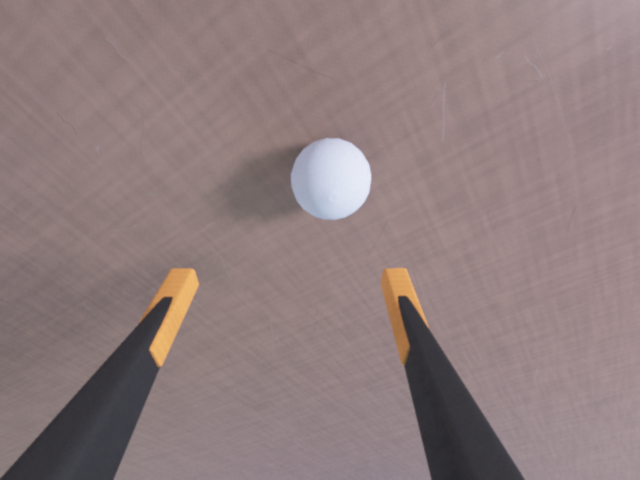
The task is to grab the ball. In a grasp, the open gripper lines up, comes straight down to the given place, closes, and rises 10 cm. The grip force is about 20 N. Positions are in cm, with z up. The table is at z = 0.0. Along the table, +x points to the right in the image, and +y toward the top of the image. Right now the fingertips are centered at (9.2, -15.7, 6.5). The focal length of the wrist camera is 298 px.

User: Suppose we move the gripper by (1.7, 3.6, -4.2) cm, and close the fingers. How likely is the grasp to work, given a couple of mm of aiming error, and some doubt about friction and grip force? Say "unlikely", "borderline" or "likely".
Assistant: borderline
